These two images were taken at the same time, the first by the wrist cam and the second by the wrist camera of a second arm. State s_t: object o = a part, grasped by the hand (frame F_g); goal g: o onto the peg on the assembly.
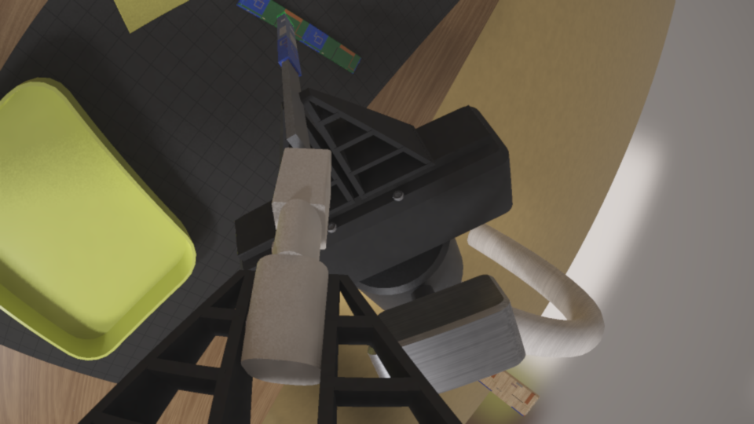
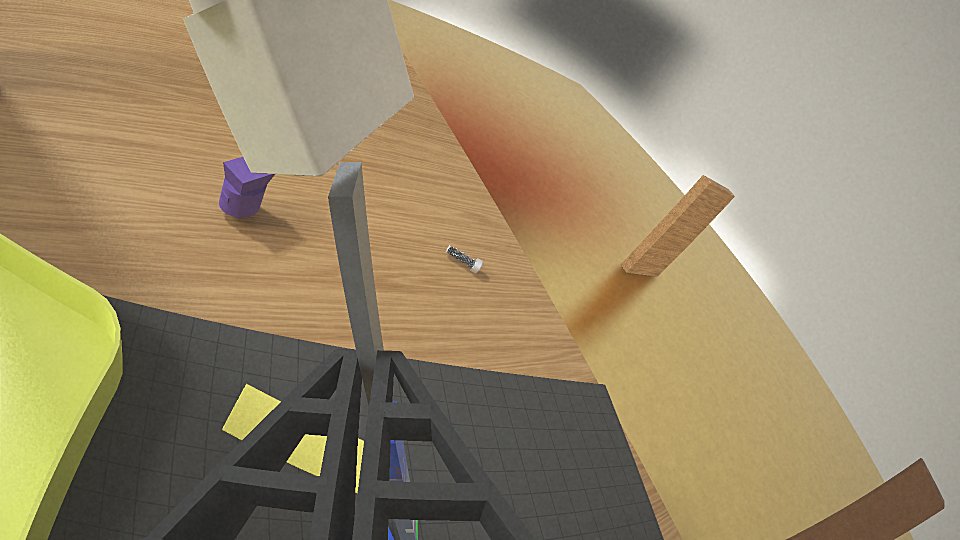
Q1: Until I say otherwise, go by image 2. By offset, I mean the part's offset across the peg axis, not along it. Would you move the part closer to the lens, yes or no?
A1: No
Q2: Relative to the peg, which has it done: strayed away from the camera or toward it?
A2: toward
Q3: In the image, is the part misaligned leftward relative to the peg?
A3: Yes
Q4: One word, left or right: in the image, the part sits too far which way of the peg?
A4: left
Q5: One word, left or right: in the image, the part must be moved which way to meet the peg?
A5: right
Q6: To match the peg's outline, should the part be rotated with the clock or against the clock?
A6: against
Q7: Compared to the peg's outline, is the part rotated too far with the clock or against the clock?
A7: with
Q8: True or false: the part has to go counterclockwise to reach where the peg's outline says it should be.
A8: True.
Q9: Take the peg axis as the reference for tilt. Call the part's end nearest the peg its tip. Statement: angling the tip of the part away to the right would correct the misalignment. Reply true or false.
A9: false
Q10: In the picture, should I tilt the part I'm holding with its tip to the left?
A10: Yes
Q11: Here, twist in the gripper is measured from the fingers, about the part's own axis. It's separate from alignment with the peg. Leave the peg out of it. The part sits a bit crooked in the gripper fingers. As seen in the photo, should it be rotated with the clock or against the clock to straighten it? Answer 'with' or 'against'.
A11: against
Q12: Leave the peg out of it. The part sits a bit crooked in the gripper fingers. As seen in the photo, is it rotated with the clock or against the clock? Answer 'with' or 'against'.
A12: with
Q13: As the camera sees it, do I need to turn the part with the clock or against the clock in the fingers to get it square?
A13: against
